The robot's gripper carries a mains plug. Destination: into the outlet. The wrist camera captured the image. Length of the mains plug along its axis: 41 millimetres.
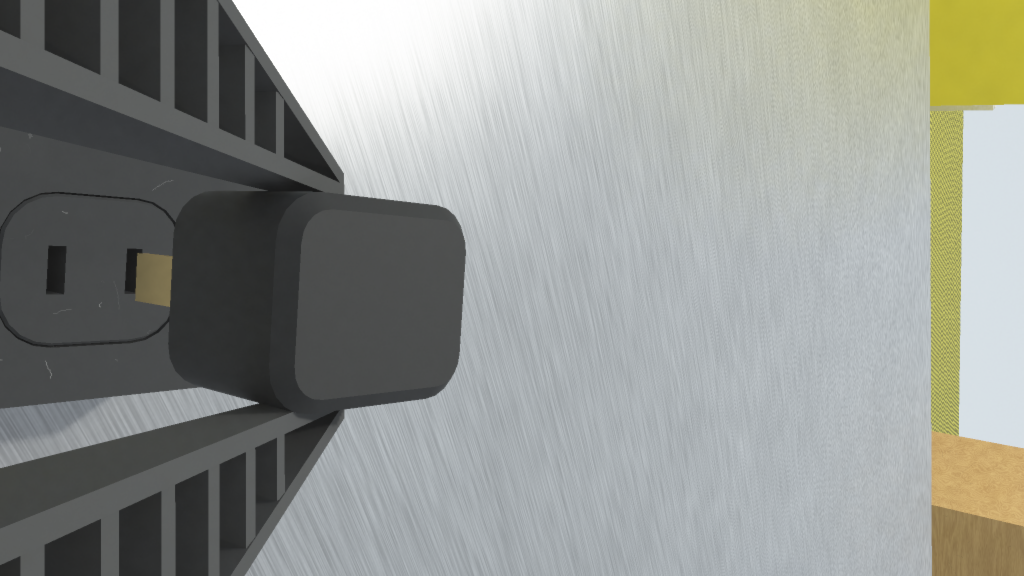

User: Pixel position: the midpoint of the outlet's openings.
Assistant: [96, 270]
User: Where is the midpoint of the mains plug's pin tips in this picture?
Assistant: [184, 277]
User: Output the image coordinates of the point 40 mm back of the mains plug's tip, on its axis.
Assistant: [380, 303]
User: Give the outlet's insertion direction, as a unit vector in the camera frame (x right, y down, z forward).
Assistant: [-0.80, -0.11, 0.59]
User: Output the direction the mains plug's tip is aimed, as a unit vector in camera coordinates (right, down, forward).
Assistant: [-0.77, -0.08, 0.63]
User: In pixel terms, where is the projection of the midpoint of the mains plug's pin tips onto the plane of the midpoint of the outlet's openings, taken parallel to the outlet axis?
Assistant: [78, 259]
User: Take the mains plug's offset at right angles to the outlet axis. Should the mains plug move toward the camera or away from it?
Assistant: away
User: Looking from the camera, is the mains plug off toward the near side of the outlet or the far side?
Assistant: Near side
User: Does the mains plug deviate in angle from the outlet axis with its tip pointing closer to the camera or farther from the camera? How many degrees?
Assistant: farther, 3 degrees
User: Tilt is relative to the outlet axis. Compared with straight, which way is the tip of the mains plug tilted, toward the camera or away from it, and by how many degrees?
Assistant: Away from the camera, 3°
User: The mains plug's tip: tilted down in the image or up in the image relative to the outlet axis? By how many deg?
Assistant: down, 1 degree
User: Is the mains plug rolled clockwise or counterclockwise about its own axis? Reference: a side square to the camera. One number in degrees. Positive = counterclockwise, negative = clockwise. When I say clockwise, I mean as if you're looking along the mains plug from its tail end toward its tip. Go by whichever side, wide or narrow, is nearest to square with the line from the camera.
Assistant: 6
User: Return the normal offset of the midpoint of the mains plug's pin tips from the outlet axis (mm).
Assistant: 3 mm
